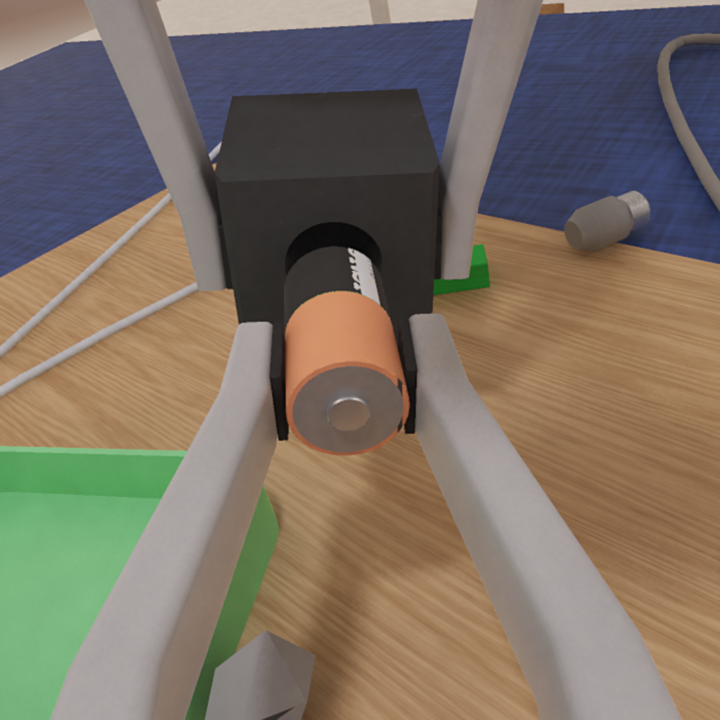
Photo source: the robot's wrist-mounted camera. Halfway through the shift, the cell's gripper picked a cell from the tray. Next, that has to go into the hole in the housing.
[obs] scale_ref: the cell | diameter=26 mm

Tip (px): (333, 290)
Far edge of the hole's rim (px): (335, 305)
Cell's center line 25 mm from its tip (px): (339, 343)
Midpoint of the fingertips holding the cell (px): (342, 351)
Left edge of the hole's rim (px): (284, 267)
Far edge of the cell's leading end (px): (335, 330)
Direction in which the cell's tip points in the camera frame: [-0.09, -0.58, 0.81]
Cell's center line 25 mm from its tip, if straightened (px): (335, 349)
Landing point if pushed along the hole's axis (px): (332, 265)
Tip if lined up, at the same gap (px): (334, 290)
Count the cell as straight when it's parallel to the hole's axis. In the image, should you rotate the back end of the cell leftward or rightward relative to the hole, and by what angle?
Leftward, 2°
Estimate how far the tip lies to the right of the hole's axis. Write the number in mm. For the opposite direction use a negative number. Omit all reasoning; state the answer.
-0.4
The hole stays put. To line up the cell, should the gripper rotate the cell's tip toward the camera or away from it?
Rotate the tip 3° toward the camera.
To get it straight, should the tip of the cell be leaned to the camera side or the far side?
Lean it 3° to the camera side.
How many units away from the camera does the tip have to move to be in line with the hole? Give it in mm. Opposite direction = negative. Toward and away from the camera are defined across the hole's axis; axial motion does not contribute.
0.0
